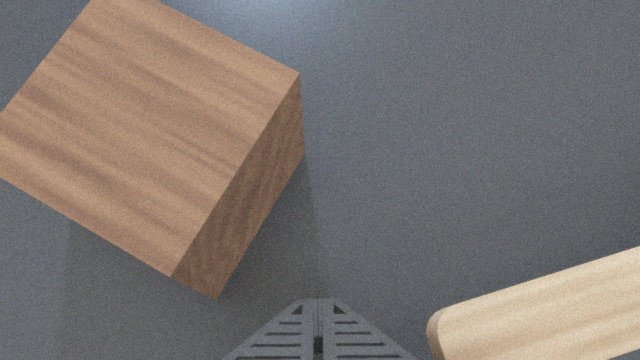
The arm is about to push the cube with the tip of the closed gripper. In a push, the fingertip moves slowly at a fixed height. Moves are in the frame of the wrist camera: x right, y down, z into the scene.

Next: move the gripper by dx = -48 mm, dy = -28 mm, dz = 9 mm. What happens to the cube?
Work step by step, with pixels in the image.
The push goes from [317, 307] to [160, 208].
In the image, it goes mostly left.
The center of mass is at [168, 154].
The push's line passes below the center of mass.
Pushing left, below the center of mass, turns it clockwise.
Answer: It slides, and turns clockwise by about 30° (seen from above).
